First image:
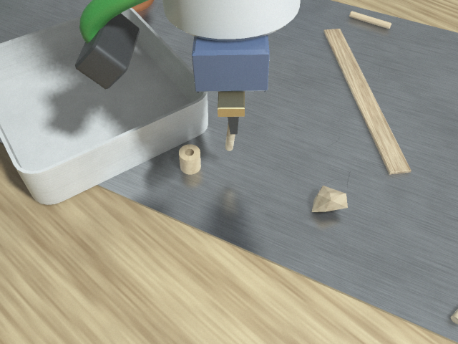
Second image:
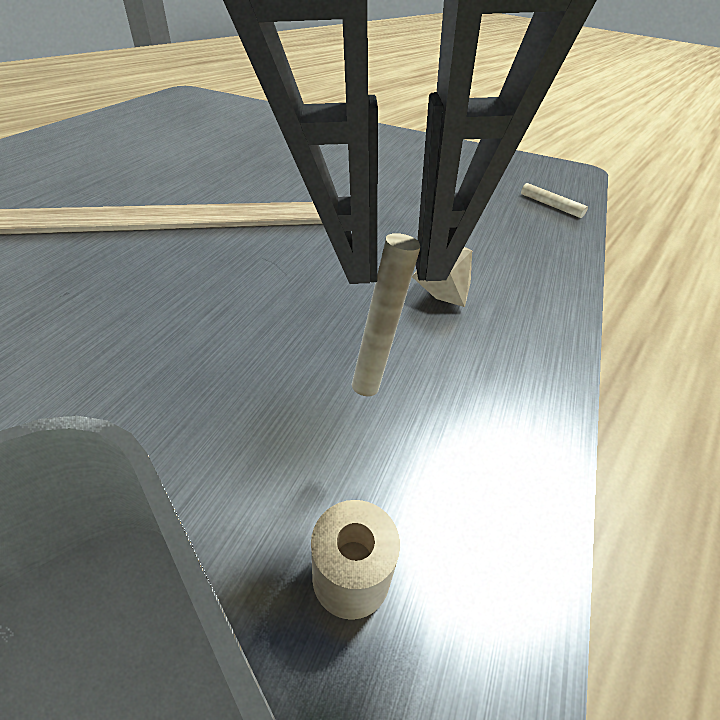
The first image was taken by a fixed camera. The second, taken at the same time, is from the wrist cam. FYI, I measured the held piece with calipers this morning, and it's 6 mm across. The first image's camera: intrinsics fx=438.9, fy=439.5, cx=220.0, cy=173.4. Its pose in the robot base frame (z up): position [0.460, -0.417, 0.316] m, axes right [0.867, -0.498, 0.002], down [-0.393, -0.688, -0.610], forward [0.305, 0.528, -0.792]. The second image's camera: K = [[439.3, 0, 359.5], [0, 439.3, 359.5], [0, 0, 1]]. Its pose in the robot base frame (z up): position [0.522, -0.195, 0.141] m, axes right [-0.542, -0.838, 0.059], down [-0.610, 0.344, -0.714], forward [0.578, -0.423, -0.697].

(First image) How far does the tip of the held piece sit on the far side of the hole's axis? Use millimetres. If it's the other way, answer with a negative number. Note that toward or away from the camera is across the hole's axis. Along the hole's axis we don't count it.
-4.1
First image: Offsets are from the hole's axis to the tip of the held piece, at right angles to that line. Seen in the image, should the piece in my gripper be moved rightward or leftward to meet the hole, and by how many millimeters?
Leftward, 29.8 mm
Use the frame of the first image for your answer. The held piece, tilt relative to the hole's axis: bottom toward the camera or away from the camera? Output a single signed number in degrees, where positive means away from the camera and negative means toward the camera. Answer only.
7
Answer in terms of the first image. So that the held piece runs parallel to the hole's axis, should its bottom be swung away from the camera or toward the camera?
Toward
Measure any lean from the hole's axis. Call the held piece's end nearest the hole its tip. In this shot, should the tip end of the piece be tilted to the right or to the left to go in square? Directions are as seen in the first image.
It should be tilted to the right.
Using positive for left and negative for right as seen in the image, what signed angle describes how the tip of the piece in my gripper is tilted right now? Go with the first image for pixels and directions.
3°
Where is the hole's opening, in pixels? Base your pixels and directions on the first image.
x=189, y=152
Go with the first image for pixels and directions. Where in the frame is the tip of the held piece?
x=229, y=147
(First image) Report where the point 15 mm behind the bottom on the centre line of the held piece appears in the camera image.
x=230, y=135
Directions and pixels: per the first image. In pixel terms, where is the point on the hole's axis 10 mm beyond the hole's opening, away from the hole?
x=188, y=143
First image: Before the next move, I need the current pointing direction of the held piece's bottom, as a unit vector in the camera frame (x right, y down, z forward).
[-0.06, 0.51, 0.86]
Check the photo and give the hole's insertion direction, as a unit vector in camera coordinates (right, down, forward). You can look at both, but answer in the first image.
[0.00, 0.61, 0.79]
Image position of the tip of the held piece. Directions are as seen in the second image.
x=365, y=386
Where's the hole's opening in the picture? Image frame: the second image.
x=355, y=541
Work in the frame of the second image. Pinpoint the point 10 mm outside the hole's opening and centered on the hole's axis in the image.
x=358, y=515
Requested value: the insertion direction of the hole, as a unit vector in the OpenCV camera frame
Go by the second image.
[-0.06, 0.71, 0.70]
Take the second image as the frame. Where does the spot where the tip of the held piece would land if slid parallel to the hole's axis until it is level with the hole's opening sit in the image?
x=362, y=412
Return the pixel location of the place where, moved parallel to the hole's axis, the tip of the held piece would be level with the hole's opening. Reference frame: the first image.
x=228, y=155
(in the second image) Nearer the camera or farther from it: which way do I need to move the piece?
Nearer the camera.
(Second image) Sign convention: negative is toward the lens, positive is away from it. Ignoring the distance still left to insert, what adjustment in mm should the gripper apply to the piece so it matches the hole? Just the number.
-30.1
